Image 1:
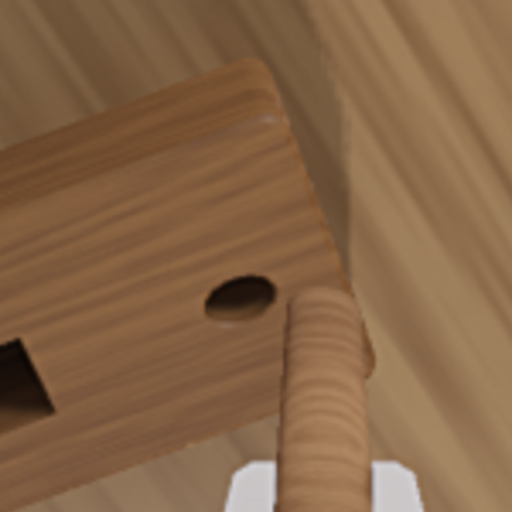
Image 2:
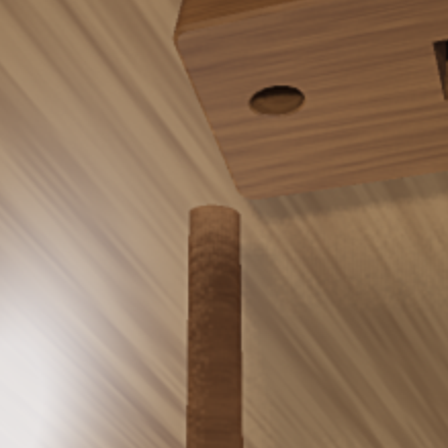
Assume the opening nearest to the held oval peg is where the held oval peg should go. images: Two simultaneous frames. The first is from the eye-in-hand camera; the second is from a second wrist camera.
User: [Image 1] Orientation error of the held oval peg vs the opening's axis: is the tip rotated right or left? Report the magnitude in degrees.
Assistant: Right, 5 degrees
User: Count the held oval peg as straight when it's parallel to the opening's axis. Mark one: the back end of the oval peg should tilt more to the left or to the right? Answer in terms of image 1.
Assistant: right
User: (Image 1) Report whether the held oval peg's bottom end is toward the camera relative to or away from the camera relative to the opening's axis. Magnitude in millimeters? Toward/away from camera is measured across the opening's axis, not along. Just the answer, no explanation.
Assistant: Toward, 6 mm
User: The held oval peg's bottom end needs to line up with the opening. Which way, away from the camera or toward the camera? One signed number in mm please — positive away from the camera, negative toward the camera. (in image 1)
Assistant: 6
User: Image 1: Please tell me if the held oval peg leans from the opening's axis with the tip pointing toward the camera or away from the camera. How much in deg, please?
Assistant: Away, 10 degrees
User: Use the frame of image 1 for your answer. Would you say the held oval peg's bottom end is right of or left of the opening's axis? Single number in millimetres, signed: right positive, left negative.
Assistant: 9
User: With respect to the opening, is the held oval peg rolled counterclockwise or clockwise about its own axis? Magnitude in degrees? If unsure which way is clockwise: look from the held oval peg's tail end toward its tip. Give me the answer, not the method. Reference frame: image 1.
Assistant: Clockwise, 27 degrees
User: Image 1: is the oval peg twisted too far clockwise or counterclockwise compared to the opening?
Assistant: clockwise
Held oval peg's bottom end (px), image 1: [324, 309]
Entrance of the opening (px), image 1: [240, 300]
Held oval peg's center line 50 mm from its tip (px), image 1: [324, 479]
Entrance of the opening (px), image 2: [277, 101]
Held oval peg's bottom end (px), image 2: [214, 214]
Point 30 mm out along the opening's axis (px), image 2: [257, 233]
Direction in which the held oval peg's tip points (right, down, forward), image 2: [0.00, -0.91, 0.42]
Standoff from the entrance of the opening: 20 mm
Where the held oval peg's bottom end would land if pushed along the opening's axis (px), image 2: [229, 133]
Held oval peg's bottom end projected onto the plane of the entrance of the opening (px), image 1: [302, 240]
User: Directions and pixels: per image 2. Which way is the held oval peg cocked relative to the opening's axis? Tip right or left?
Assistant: Left
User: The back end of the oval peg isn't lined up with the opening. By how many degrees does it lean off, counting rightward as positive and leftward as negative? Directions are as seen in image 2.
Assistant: +8°
